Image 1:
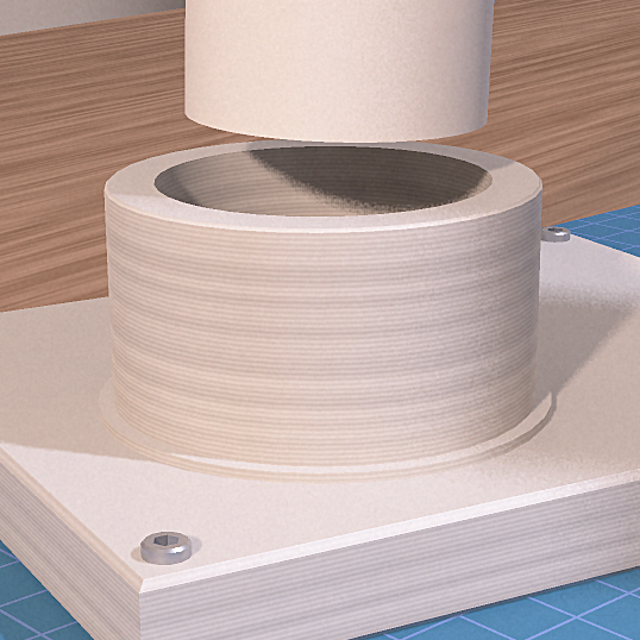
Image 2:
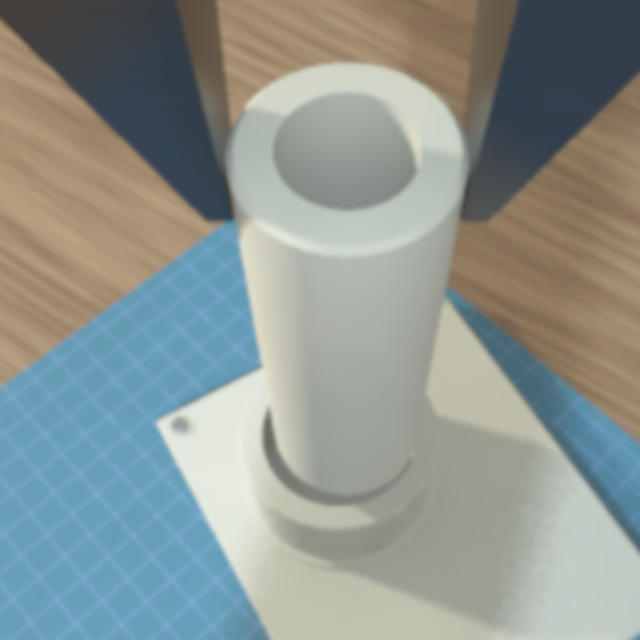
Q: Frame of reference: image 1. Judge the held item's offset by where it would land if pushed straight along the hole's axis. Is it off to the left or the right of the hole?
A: right
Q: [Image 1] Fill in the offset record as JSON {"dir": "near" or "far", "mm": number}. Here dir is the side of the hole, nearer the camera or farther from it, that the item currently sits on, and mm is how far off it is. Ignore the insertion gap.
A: {"dir": "far", "mm": 2.0}
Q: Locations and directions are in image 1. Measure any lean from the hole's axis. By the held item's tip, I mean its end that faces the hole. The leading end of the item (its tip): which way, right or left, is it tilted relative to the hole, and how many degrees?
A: Left, 2°
